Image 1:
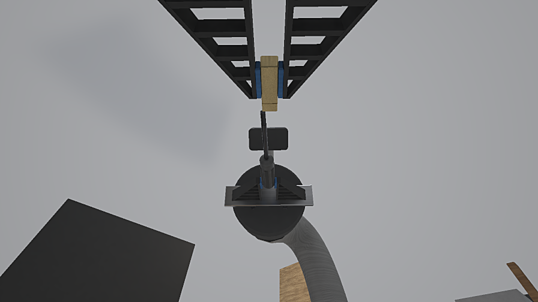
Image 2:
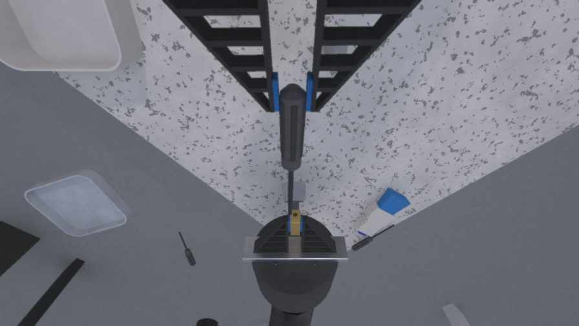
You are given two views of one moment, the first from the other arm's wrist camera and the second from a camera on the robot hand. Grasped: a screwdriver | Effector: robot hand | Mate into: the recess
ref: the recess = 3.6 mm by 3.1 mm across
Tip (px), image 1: (262, 111)
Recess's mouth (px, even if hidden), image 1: (269, 105)
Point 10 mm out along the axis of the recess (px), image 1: (269, 119)
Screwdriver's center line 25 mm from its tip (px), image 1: (264, 139)
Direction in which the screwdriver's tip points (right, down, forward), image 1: [-0.03, -0.54, -0.84]
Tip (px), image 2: (290, 213)
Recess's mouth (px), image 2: (295, 214)
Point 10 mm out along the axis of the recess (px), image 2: (295, 206)
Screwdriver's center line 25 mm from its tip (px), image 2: (290, 192)
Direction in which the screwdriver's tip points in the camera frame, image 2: [-0.01, 0.67, 0.74]
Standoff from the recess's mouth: 8 mm
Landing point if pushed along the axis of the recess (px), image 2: (290, 220)
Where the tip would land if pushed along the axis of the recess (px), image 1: (262, 99)

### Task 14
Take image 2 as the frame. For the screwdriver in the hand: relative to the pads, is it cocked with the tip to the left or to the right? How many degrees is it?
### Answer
Left, 1 degree

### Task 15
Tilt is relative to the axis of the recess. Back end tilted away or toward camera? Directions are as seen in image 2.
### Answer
toward

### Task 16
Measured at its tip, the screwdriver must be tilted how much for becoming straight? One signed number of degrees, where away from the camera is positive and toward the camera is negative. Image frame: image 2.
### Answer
-2°

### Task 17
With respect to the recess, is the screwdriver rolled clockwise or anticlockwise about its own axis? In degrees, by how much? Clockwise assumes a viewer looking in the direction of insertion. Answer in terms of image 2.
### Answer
Can't tell exactly from this view: probably between 44 degrees clockwise and 7 degrees anticlockwise. A closer look or another angle would help.

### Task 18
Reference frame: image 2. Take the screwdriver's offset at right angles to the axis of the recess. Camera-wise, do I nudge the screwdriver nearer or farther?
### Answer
farther

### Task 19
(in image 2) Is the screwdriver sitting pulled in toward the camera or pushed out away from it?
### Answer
Pulled in toward the camera, 5 mm.

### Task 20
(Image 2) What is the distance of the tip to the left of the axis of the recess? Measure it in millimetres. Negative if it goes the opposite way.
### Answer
4

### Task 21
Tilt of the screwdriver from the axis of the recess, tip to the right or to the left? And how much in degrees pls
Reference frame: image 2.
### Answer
Left, 1 degree
